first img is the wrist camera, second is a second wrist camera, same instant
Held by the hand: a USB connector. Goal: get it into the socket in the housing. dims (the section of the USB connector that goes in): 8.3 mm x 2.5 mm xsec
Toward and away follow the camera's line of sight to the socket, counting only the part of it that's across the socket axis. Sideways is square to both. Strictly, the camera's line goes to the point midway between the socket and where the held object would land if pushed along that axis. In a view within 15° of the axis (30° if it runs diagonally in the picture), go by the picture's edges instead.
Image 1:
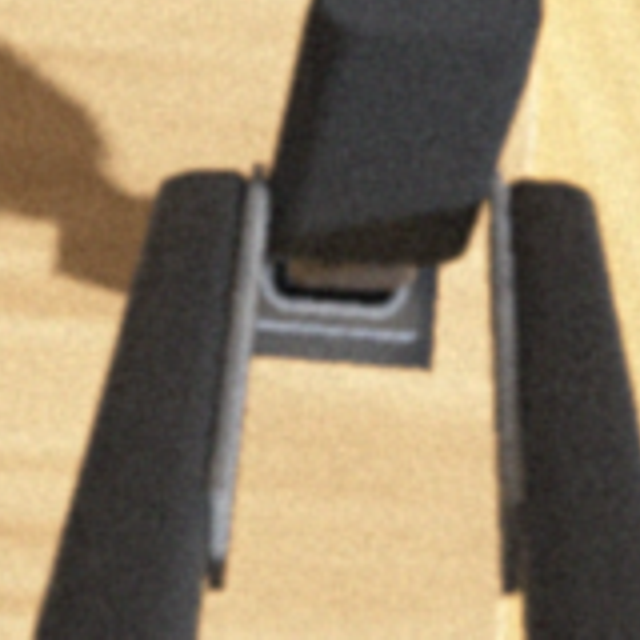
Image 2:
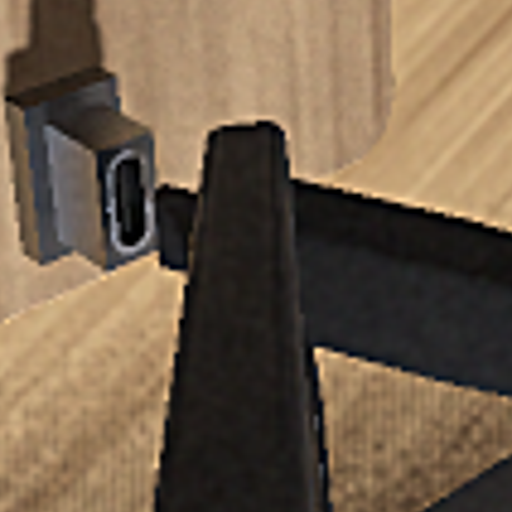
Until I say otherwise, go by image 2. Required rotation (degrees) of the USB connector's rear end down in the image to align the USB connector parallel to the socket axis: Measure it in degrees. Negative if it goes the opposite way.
15
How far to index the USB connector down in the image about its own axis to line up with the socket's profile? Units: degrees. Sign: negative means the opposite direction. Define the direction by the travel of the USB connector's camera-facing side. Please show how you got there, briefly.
Across its tip, its midline runs from (158, 185) to (164, 264)
Matched to the socket, that would run from (159, 184) to (162, 265)
So it's rolled about 4° down in the image
=> -4
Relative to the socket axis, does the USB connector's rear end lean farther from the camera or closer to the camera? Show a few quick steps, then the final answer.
If it were straight, the USB connector would be seen about 44° from end-on
It's seen about 64° from end-on
Its rear end leans 64 - 44 = 20° farther from the camera, so its tip points closer to the camera
=> Farther
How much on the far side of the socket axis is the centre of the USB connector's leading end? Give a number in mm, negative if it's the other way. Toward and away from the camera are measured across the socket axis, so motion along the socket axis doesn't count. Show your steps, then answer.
Tip at (161, 225), socket at (129, 201)
Gap along the axis ≈ 4.0 mm
Pushed straight in, it lands at (134, 209)
Its miss has a component of 7.7 px farther from the camera
Scale that way ≈ 8.4 px/mm
Offset = 7.7 / 8.4 = 0.9 mm
=> 0.9
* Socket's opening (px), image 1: (334, 281)
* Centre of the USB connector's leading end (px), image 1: (351, 271)
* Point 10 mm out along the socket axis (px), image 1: (342, 270)
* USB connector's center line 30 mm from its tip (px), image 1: (425, 16)
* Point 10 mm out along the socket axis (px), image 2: (198, 243)
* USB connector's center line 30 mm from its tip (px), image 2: (493, 311)
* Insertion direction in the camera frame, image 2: [-0.63, -0.25, 0.73]
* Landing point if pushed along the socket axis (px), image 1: (347, 275)
